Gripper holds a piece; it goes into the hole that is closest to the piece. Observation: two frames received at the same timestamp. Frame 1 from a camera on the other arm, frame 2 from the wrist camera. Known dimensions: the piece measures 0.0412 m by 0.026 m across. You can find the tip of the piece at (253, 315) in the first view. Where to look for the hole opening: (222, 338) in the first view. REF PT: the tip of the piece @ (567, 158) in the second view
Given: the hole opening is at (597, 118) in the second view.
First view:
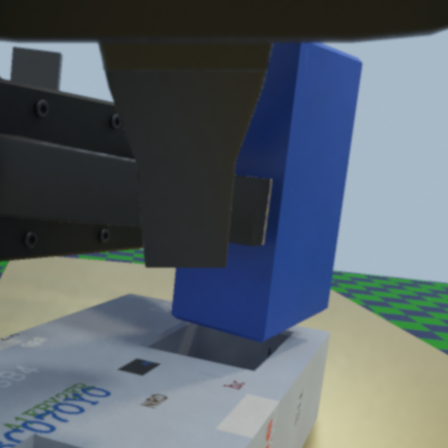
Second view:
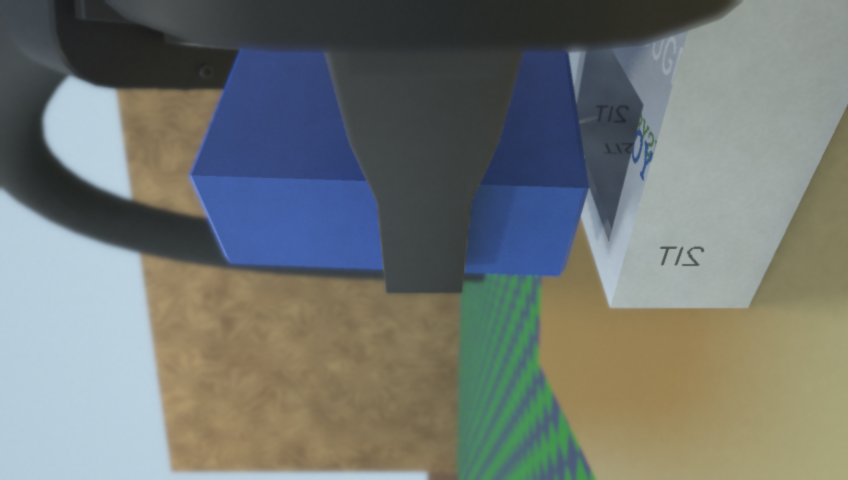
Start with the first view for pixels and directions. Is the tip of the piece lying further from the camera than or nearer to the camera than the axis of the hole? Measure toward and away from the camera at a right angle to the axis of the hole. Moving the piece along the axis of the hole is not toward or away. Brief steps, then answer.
The first view: tip at (253, 315), hole at (222, 338)
The second view: tip at (567, 158), hole at (597, 118)
Let g be the gap along the axis, d the offset away from the first view's camera, and s the offset to the right in the first view
s ≈ 7.3 mm
In the first view it looks 7.1 mm out along the axis: 0.97 g + 0.25 d - 0.01 s = 7.1
In the second view it looks 5.6 mm out along the axis: 0.96 g - 0.26 d + 0.07 s = 5.6
Solving: g = 6.4 mm, d = 4.0 mm
Answer: further
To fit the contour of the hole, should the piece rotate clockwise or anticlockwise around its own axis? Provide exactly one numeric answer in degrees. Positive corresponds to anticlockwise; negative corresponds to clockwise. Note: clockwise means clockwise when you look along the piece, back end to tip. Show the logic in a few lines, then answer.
Across its tip, its midline runs from (215, 305) to (294, 325)
Matched to the hole, that would run from (211, 307) to (297, 323)
So it's rolled about 12° clockwise
Answer: +12
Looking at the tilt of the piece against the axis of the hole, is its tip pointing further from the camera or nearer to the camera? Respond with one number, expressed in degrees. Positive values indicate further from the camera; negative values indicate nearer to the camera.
+3
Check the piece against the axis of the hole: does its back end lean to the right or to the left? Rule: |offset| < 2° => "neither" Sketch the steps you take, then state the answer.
Tip at (253, 315)
50 mm back along its center line: (276, 125)
If it were straight, that would be at (278, 126)
The difference has a component of 2.5 px to the left
At about 3.95 px/mm, that's 2.5 / 3.95 = 0.6 mm
Its back end leans asin(0.6 / 50) = 1° that way, so its tip points to the right
Answer: neither
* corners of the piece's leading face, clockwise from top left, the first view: (177, 319), (247, 293), (321, 311), (261, 342)
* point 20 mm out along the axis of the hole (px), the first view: (232, 263)
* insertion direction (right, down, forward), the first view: [-0.12, 0.98, 0.14]
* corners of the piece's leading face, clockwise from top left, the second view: (568, 52), (588, 187), (565, 268), (551, 136)
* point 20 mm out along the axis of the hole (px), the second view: (500, 118)
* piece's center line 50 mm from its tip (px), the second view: (325, 150)
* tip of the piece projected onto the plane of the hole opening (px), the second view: (598, 158)
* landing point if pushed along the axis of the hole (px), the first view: (250, 338)
